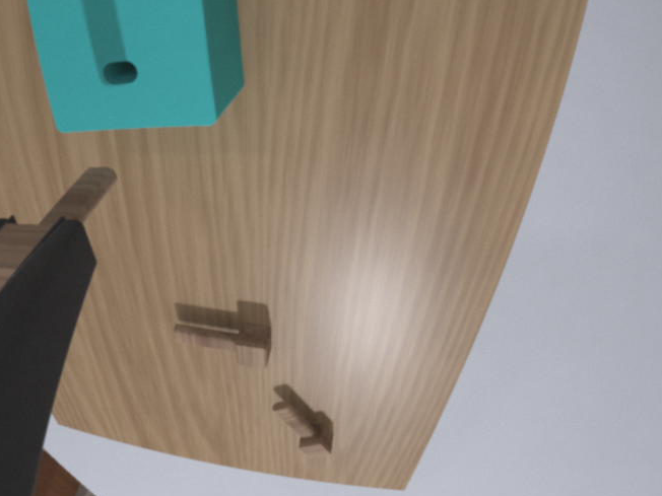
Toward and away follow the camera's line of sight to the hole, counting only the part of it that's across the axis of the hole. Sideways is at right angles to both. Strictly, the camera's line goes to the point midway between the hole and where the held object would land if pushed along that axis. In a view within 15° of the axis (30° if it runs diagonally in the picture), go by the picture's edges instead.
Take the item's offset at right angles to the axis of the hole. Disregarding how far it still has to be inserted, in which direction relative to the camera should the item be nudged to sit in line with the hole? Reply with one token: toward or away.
toward

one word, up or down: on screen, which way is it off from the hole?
down

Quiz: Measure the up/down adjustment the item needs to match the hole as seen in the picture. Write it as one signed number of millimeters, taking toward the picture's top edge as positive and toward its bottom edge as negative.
+19.3 mm

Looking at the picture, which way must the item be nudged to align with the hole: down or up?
Up
